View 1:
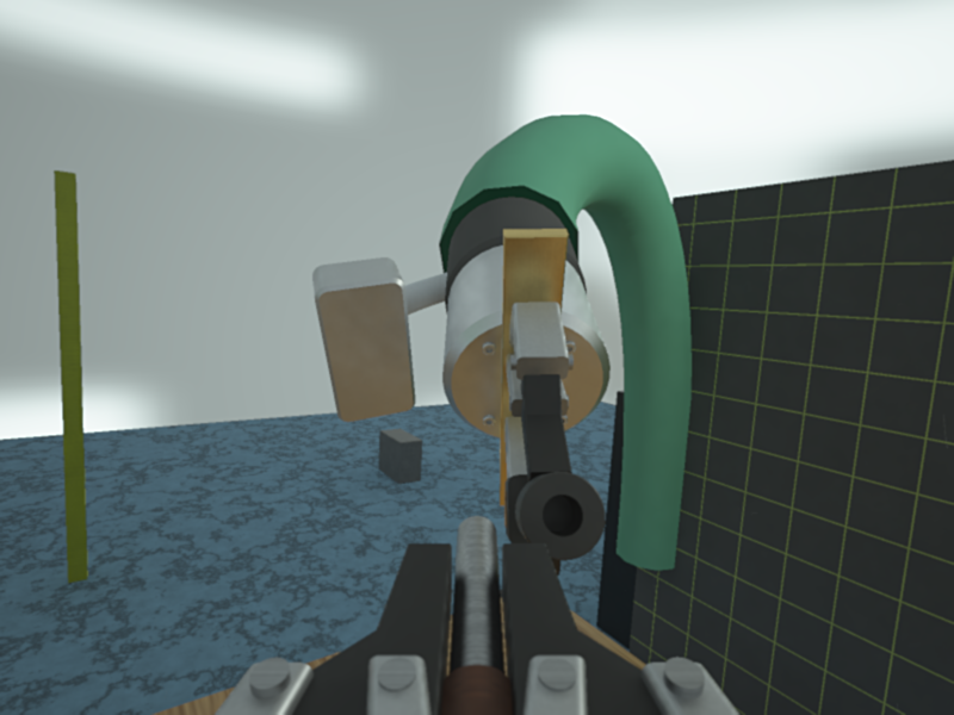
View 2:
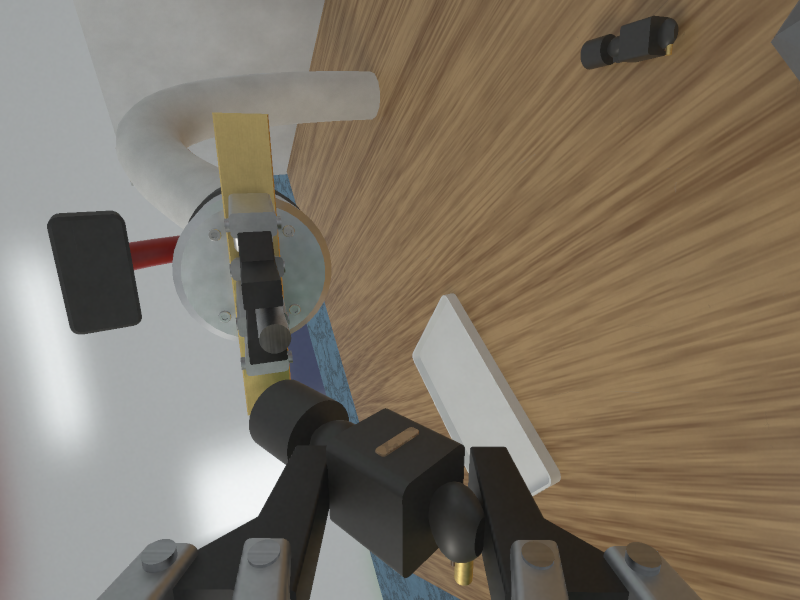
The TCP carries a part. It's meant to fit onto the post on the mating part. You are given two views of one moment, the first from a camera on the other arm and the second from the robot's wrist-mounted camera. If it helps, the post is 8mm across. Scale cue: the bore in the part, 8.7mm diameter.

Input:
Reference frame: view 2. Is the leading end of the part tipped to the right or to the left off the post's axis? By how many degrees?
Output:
left, 29°
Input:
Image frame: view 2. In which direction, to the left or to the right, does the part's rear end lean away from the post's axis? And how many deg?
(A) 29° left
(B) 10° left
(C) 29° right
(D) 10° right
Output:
C
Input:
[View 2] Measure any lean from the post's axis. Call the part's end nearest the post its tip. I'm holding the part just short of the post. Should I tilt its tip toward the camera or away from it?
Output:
Away from the camera.
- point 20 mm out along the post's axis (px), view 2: [282, 370]
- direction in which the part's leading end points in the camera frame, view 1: [-0.01, -0.24, -0.97]
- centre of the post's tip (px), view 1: [477, 533]
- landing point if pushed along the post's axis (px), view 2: [278, 402]
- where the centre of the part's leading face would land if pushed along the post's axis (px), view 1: [567, 530]
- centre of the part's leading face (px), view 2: [280, 413]
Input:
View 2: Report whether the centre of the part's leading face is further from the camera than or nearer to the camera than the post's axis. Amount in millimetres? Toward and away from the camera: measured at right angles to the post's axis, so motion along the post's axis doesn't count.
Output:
further, 18.1 mm
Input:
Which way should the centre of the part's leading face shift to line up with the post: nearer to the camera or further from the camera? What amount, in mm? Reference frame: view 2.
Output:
nearer, 18.1 mm
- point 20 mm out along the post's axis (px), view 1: [477, 485]
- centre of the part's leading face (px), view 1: [562, 515]
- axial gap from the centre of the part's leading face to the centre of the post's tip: 5.8 mm
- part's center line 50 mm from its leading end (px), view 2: [433, 507]
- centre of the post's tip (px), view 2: [275, 338]
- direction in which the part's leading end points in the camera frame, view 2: [-0.74, -0.19, 0.64]
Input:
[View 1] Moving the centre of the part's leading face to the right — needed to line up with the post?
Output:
no
